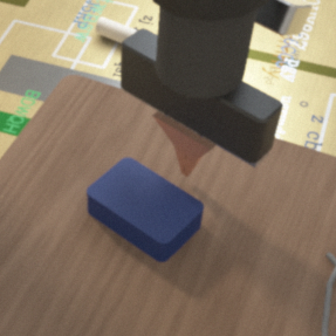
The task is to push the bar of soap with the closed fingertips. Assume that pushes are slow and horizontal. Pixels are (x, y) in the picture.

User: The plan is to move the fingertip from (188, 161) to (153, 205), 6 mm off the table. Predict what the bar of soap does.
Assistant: It slides along with almost no turn.
